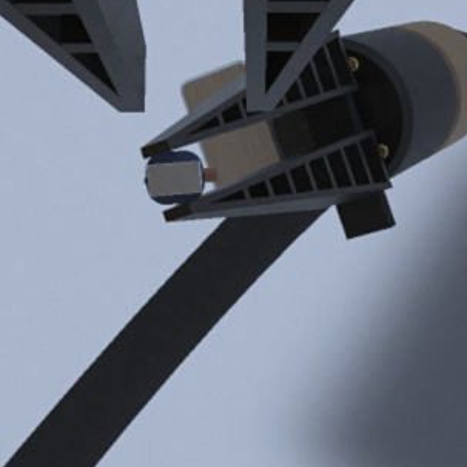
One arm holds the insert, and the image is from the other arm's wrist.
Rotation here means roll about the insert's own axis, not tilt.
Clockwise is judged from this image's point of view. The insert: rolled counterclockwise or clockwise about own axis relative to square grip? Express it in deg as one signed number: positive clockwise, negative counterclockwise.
15

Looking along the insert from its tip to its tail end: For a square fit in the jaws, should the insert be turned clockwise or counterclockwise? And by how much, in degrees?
15° counterclockwise

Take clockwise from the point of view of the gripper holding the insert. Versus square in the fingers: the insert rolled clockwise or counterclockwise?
Counterclockwise

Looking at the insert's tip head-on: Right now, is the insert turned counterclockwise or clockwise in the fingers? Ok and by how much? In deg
15° clockwise
